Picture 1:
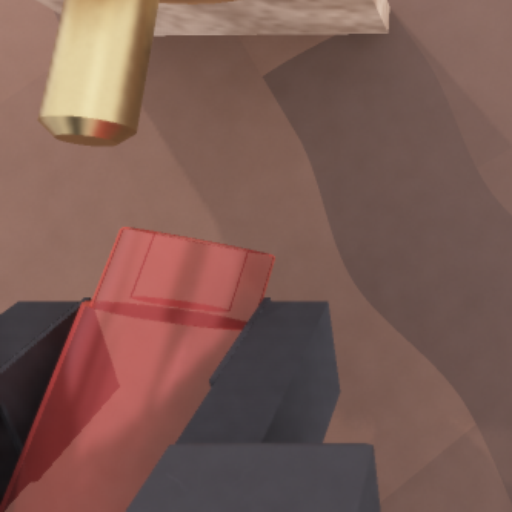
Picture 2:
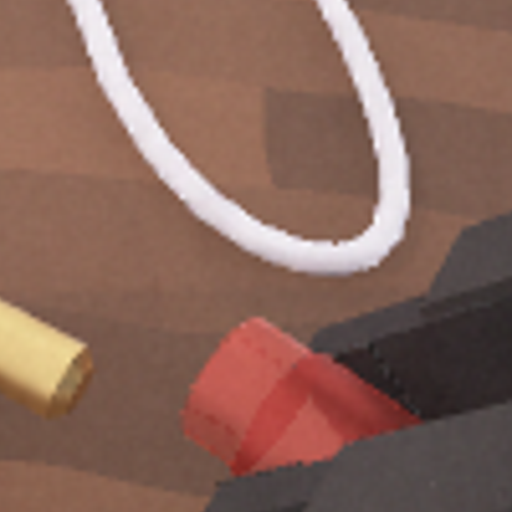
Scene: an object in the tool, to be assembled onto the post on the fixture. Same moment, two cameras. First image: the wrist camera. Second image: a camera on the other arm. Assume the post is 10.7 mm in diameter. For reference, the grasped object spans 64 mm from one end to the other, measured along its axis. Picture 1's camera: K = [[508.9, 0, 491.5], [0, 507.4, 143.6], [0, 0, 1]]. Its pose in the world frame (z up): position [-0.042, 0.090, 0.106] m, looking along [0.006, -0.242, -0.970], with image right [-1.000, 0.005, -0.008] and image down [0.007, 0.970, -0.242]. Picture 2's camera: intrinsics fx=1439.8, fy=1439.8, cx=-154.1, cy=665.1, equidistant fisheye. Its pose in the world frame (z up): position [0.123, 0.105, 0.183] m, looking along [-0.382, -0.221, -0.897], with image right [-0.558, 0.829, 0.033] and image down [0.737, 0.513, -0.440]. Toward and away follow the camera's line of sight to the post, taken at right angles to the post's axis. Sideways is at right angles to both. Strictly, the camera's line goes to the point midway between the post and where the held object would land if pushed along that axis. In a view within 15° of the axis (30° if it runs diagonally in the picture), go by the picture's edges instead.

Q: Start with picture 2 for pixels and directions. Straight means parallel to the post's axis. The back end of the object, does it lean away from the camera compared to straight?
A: No
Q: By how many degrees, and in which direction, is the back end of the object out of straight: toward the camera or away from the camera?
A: 9.5°, toward the camera
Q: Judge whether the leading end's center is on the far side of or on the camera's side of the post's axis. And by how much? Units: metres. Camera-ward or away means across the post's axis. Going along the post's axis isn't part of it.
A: 0.0122 m to the far side
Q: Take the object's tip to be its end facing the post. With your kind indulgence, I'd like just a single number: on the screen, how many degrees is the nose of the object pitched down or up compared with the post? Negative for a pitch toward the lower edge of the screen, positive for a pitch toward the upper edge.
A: +5.0°
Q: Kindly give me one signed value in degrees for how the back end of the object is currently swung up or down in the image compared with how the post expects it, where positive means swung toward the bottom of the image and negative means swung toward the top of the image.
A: +5.0°
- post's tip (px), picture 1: [86, 140]
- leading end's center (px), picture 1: [203, 242]
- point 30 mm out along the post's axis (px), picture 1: [40, 381]
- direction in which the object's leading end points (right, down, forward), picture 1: [0.17, -0.94, 0.31]
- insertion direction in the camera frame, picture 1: [-0.01, -0.97, 0.24]
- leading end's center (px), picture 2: [221, 375]
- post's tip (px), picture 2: [80, 390]
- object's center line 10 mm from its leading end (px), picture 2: [282, 416]
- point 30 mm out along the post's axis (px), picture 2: [288, 509]
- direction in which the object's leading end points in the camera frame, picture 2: [-0.72, -0.60, 0.35]
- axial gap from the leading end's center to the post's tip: 0.0134 m
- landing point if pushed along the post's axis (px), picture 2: [133, 326]
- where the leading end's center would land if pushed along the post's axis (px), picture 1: [215, 144]
